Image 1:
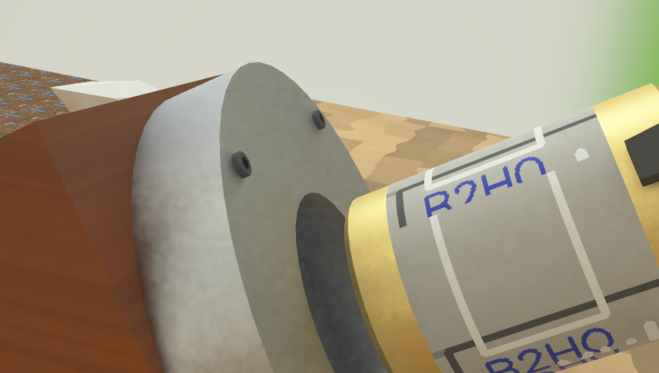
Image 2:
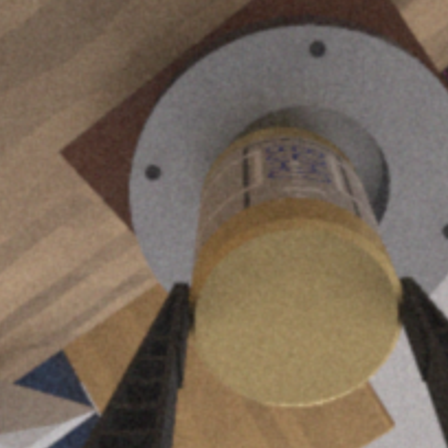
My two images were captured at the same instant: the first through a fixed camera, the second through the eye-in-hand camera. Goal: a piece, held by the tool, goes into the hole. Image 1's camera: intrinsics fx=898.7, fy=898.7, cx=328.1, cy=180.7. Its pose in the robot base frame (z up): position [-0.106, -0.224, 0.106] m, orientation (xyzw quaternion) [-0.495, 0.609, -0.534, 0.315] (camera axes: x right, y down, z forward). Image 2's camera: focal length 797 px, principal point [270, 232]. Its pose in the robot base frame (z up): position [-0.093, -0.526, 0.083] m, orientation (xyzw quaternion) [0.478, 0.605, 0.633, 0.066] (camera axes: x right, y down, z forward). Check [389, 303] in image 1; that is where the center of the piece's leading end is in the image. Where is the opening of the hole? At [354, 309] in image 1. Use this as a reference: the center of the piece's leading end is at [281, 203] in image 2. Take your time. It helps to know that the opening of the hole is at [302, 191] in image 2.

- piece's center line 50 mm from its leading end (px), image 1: [575, 238]
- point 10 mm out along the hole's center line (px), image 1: [390, 297]
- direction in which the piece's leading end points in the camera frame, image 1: [-0.89, 0.36, 0.27]
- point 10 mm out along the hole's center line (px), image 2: [305, 201]
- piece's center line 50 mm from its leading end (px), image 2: [289, 267]
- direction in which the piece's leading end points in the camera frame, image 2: [-0.04, -0.42, 0.91]
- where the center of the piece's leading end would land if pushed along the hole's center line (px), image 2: [280, 195]
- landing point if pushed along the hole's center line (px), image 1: [365, 312]
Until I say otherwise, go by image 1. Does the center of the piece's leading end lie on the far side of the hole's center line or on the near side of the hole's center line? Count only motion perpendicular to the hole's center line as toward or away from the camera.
far side
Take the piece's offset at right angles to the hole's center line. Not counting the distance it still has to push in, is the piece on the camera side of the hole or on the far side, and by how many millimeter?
On the far side, 8 mm.
